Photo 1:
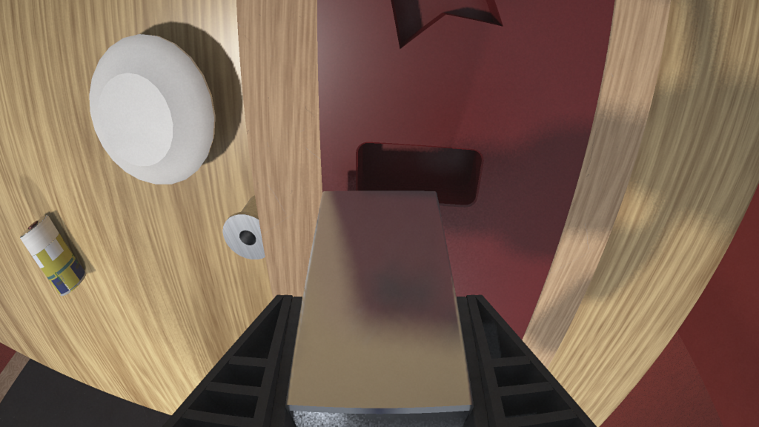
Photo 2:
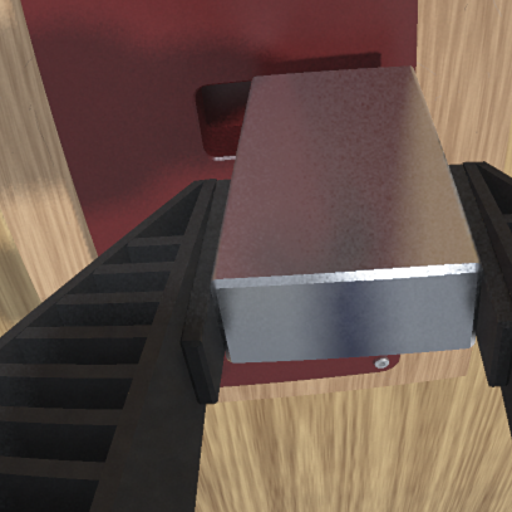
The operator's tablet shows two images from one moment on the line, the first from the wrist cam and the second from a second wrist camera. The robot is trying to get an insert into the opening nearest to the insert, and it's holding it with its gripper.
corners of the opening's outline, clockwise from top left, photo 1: (357, 143), (483, 151), (474, 206), (357, 198)
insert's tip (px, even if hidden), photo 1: (379, 209)
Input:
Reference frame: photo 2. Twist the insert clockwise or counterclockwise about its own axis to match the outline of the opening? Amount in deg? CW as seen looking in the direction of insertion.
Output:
clockwise, 1°
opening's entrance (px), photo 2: (282, 117)
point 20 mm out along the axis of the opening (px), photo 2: (287, 174)
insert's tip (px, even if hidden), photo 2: (334, 101)
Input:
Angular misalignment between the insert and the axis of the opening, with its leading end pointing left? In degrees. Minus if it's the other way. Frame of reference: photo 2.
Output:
-4
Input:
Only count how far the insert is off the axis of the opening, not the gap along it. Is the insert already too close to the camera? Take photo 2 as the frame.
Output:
Yes
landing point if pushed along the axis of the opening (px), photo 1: (381, 195)
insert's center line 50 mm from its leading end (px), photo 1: (379, 377)
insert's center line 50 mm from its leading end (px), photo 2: (345, 267)
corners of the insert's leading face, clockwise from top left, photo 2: (255, 78), (409, 67), (410, 124), (263, 134)
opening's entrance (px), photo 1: (418, 175)
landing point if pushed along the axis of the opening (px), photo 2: (330, 82)
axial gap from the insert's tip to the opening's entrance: 0.79 cm
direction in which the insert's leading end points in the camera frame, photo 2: [0.01, -0.54, 0.84]
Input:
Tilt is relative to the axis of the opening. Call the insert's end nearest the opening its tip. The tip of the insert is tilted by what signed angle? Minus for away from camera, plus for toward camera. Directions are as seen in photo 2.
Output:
-6°
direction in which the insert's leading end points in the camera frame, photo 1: [0.00, -0.62, 0.79]
